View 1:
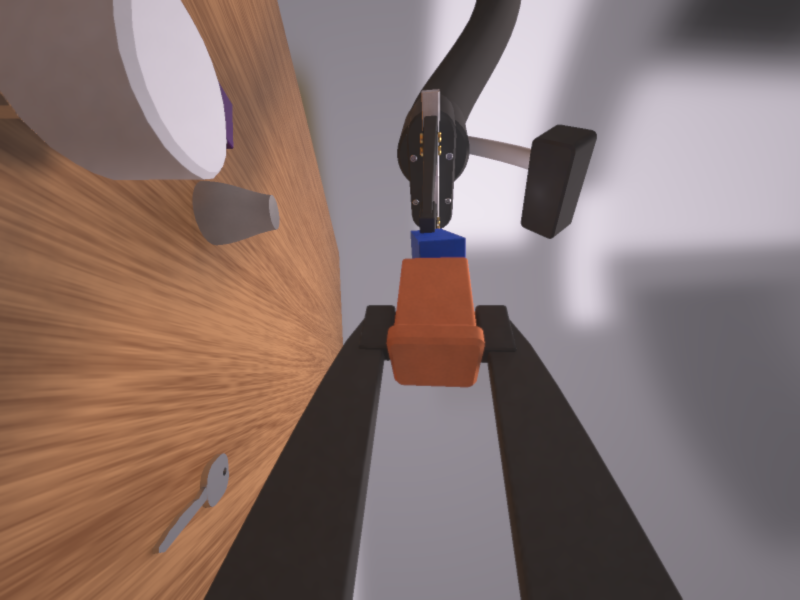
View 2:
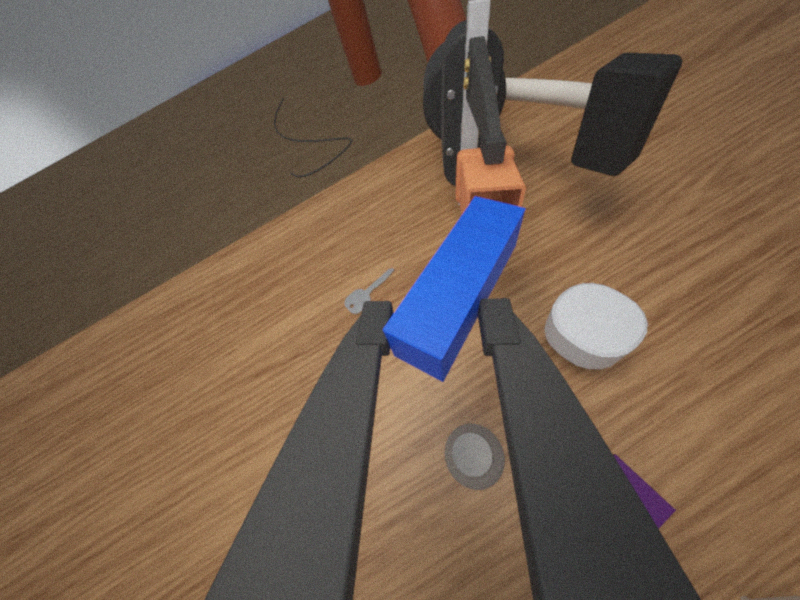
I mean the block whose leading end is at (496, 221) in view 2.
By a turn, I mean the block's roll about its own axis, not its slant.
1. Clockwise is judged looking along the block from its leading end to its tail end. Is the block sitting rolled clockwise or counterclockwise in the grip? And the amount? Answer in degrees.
Clockwise, 2.3°
